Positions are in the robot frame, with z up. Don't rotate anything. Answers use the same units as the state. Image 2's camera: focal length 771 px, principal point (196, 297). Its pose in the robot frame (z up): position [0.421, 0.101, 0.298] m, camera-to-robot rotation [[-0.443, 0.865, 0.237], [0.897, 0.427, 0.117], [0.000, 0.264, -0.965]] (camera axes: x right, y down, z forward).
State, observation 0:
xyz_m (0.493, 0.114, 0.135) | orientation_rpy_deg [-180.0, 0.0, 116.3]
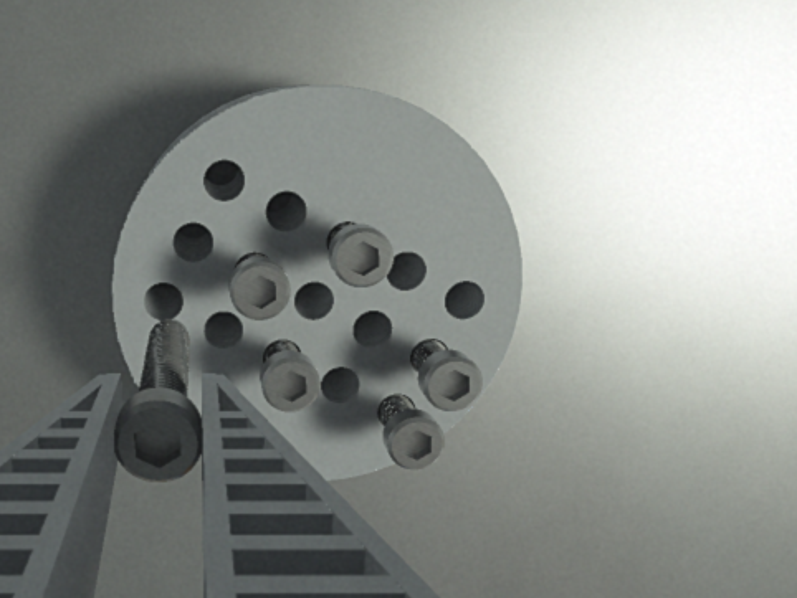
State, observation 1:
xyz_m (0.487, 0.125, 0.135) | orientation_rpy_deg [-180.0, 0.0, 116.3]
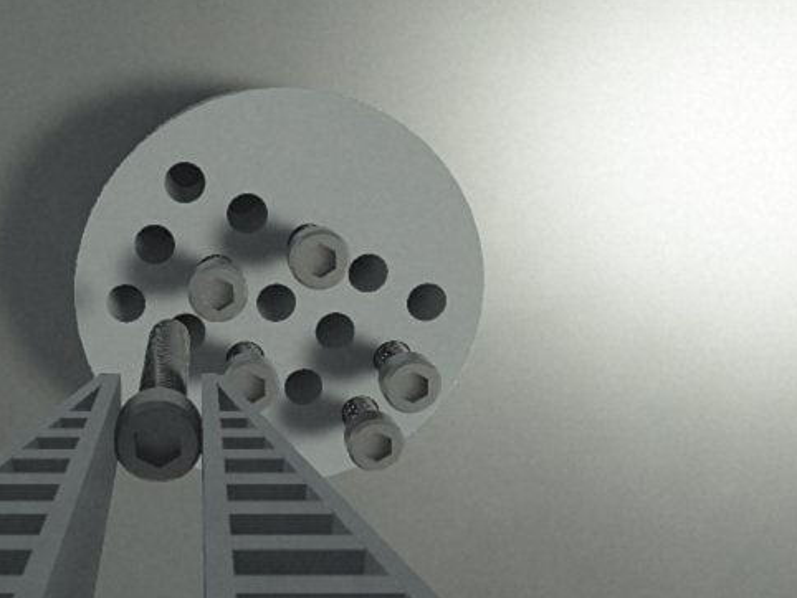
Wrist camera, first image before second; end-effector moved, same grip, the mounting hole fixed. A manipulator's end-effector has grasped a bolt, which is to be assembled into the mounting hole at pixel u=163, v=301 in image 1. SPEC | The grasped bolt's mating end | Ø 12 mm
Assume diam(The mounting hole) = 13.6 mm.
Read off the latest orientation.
[-180.0, 0.0, 116.3]
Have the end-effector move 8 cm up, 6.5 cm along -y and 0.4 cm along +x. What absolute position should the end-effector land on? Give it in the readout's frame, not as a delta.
(0.491, 0.060, 0.215)
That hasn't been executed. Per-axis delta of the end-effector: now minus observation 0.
(-0.006, 0.011, 0.000)
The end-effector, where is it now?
(0.487, 0.125, 0.135)
